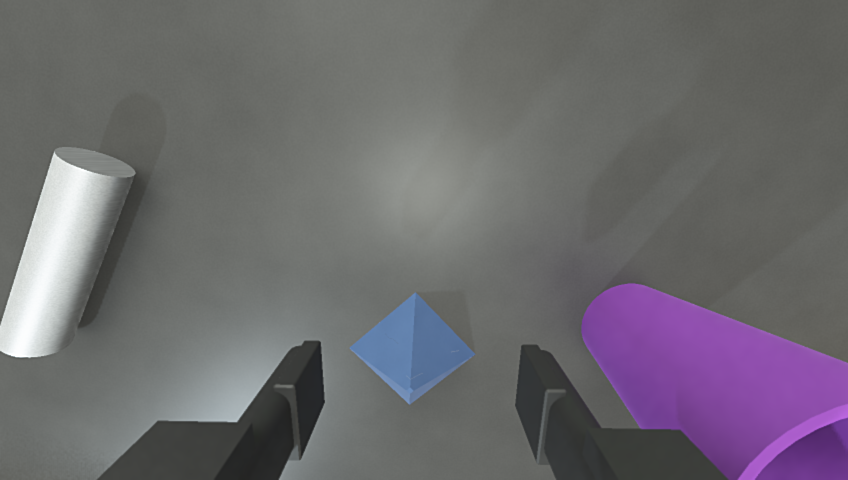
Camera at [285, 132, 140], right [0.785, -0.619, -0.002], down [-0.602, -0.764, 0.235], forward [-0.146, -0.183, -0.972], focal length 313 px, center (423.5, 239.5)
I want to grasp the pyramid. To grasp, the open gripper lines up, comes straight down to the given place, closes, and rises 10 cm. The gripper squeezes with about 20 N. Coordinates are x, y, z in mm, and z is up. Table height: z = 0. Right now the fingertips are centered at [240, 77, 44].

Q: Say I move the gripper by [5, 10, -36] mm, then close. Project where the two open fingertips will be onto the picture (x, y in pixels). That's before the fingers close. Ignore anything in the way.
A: [341, 301] and [491, 303]

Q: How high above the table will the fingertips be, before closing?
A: 8 mm

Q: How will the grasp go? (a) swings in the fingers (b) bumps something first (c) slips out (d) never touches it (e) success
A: c
